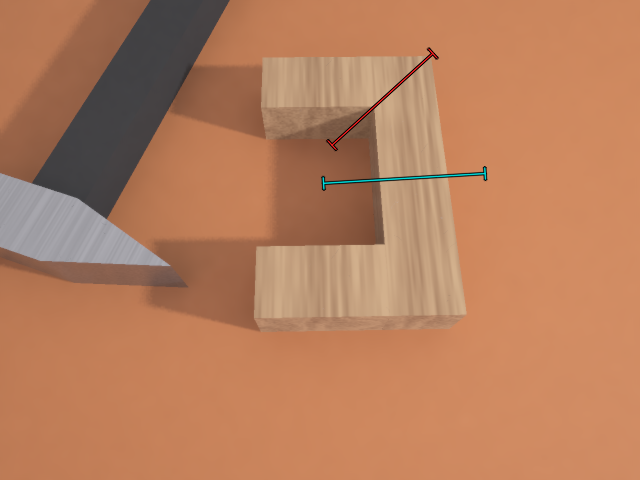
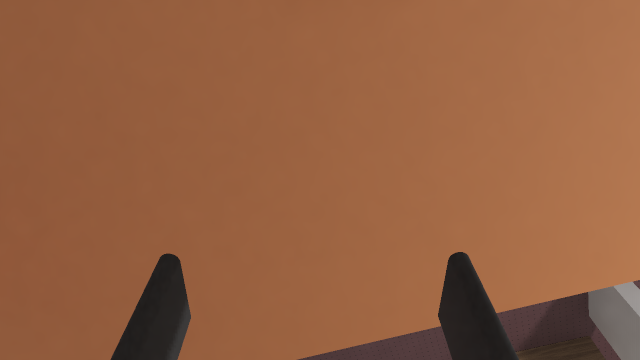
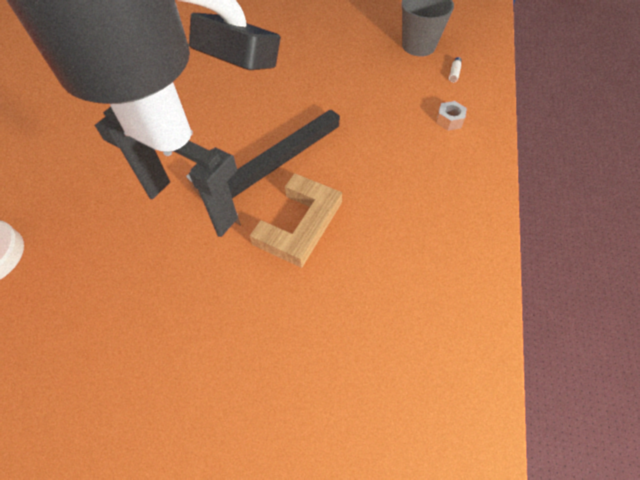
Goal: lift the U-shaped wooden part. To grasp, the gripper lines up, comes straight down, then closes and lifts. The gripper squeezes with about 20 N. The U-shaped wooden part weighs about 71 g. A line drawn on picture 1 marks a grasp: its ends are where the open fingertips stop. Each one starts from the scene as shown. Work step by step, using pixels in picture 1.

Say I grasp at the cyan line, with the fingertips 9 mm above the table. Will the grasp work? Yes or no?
Open fingertips: (323, 183) and (485, 173)
Way in: clear.
The fingers overlap it by 13 mm from their tips.
Width at the pads: 26 mm
Once gripped, the pads press on it head-on.
Weight: about 71 g
Center of mass: (367, 185), 17 mm horizontally from the middle of where it's gripped
The pads can hold that.
Answer: Yes

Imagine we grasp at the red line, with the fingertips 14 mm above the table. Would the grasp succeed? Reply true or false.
Open fingertips: (332, 145) and (432, 53)
Way in: clear.
The fingers overlap it by 8 mm from their tips.
Width at the pads: 48 mm
Once gripped, the pads press on it about 20° from head-on.
Weight: about 71 g
Center of mass: (367, 185), 42 mm horizontally from the middle of where it's gripped
The pads can hold that.
Answer: true
